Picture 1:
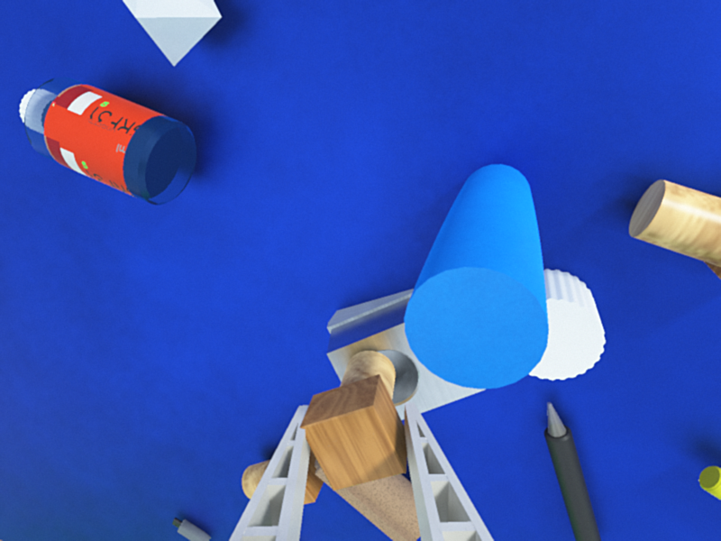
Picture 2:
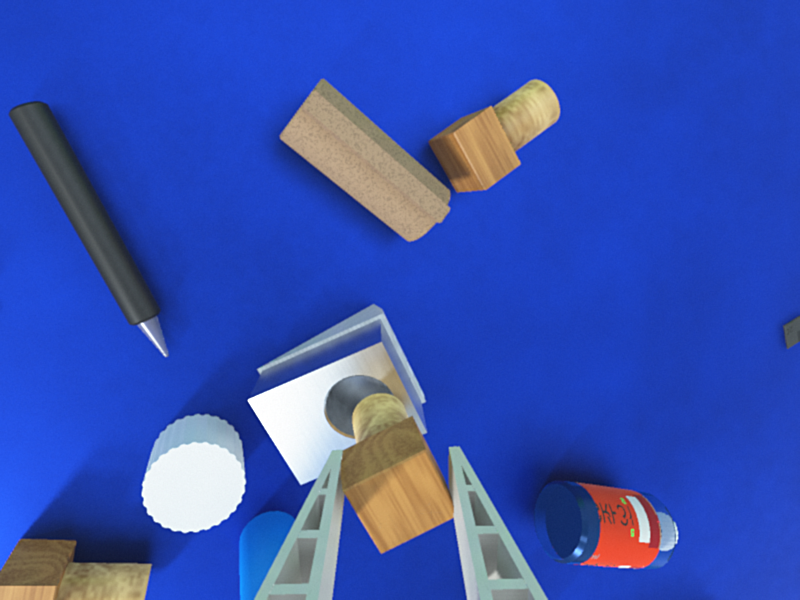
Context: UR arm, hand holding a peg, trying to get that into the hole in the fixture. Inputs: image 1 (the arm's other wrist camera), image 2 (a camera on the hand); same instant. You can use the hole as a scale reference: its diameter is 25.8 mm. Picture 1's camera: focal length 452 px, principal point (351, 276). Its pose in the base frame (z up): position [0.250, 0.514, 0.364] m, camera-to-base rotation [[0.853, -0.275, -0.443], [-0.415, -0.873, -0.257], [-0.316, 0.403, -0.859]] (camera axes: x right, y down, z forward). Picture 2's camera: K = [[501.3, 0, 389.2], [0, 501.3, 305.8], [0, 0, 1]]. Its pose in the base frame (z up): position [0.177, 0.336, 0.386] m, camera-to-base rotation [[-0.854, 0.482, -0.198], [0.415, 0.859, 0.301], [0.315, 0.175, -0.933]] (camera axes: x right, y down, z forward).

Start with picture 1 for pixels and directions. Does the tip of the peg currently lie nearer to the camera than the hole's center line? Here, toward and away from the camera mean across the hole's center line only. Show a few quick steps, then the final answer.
Picture 1: leading end at (370, 372), hole at (387, 378)
Picture 2: leading end at (379, 417), hole at (359, 407)
Let g be the gap along the axis, d the offset away from picture 1's camera, and s the offset to the right in picture 1
s ≈ -7.1 mm
In picture 1 it looks -2.9 mm out along the axis: 0.5 g + 0.86 d + 0.03 s = -2.9
In picture 2 it looks 3.4 mm out along the axis: 0.5 g - 0.86 d + 0.1 s = 3.4
Solving: g = 1.4 mm, d = -4.0 mm
So: yes

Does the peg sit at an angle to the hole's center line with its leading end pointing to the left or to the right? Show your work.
Leading end at (370, 372)
30 mm back along its center line: (360, 415)
If it were straight, that would be at (371, 415)
The difference has a component of 10.6 px to the left
At about 2.83 px/mm, that's 10.6 / 2.83 = 3.7 mm
Its tail end leans asin(3.7 / 30) = 7° that way, so its leading end points to the right
So: right

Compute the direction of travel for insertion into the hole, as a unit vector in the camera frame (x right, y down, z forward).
[0.04, -0.30, 0.95]

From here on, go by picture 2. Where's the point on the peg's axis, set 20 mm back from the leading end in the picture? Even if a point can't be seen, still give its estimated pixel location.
(387, 447)

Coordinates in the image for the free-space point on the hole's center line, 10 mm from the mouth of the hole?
(359, 422)

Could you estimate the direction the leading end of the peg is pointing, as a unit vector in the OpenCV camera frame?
[-0.16, -0.30, 0.94]

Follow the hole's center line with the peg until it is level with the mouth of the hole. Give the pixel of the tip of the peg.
(379, 415)

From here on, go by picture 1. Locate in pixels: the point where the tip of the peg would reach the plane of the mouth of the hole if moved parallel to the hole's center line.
(370, 371)
